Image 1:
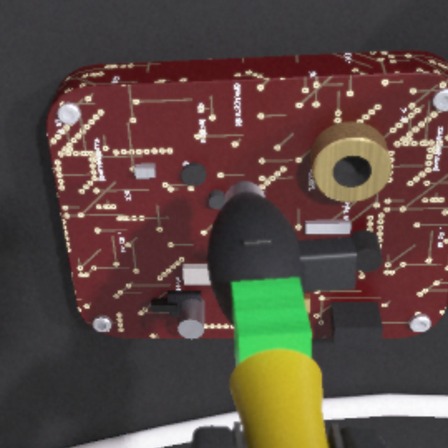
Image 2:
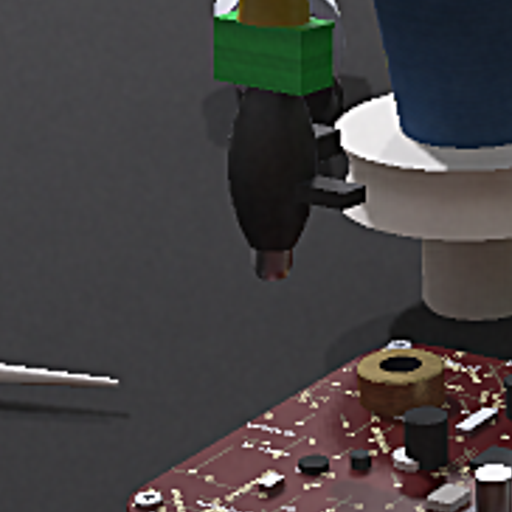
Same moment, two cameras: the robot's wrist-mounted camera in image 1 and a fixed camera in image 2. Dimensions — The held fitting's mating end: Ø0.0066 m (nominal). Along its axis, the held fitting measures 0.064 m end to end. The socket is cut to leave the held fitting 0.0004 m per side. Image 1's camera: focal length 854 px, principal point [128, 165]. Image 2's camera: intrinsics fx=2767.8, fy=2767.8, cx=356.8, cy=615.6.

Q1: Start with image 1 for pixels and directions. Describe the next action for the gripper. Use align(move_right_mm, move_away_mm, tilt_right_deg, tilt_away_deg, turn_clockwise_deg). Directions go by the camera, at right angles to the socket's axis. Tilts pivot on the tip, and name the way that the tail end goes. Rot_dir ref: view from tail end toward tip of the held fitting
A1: align(19.4, 12.4, -5, -2, 0)
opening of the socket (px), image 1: [352, 171]
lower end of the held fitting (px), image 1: [243, 191]
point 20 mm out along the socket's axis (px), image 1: [365, 235]
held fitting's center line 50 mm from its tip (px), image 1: [284, 435]
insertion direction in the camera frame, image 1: [0.10, -0.54, 0.83]
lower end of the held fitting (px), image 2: [271, 276]
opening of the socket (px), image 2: [400, 364]
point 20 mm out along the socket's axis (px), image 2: [395, 252]
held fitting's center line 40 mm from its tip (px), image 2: [273, 30]
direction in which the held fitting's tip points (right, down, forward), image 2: [-0.02, 0.91, 0.41]
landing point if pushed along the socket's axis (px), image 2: [279, 395]
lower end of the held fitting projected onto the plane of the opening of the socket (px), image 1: [242, 128]
